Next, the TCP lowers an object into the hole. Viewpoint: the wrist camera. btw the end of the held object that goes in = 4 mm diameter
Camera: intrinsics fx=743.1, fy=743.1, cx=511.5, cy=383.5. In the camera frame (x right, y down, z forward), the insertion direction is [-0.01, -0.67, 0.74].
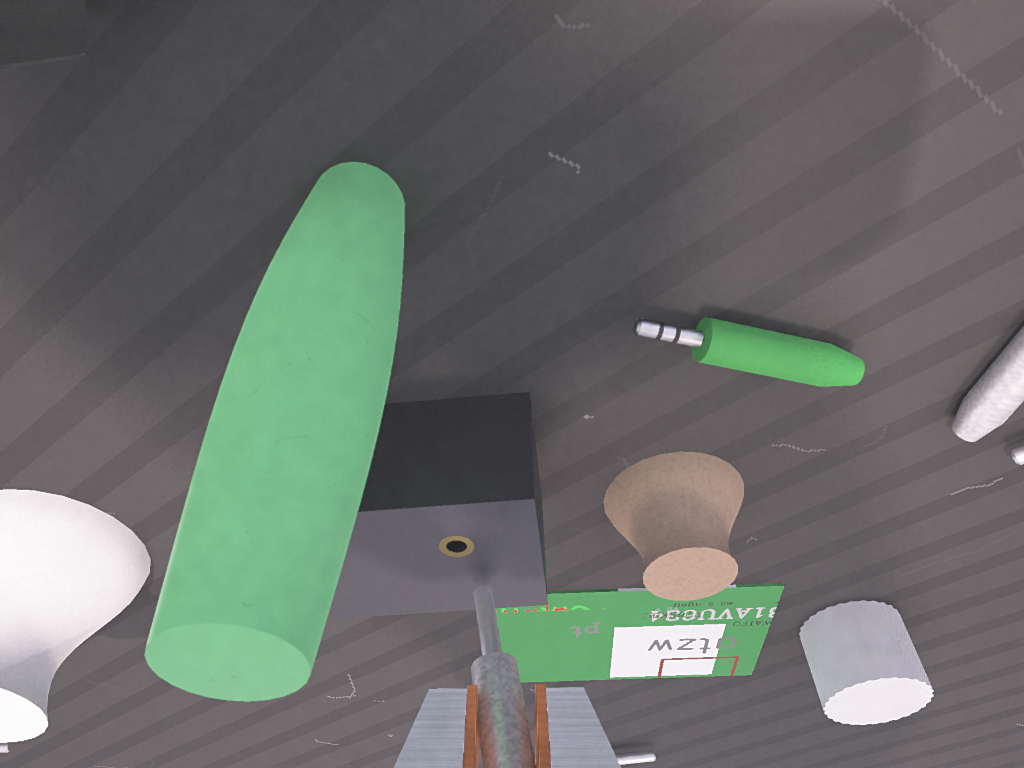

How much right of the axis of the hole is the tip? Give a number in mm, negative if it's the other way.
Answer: 5.7
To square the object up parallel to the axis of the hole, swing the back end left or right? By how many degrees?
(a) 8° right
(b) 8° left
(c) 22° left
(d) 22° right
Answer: b
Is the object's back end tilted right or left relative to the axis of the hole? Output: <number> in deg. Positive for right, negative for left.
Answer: 8
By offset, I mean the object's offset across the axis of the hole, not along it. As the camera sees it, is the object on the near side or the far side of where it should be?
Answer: the far side
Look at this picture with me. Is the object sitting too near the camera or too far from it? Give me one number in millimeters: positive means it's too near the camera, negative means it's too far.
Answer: -11.9 mm
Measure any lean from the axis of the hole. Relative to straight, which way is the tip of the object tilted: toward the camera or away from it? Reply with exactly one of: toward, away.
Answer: away
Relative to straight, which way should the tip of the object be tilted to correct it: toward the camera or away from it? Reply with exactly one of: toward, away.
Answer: toward
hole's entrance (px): x=456, y=546
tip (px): x=482, y=590
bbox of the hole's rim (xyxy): [446, 540, 467, 552]
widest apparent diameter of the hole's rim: 21 px
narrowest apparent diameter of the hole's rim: 12 px
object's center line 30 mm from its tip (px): x=503, y=725
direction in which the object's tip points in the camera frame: [-0.15, -0.59, 0.79]
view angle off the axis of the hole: 55°
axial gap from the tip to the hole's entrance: 2.4 mm
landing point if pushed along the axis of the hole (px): x=482, y=580
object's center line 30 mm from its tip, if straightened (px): x=479, y=735
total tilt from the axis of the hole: 10°
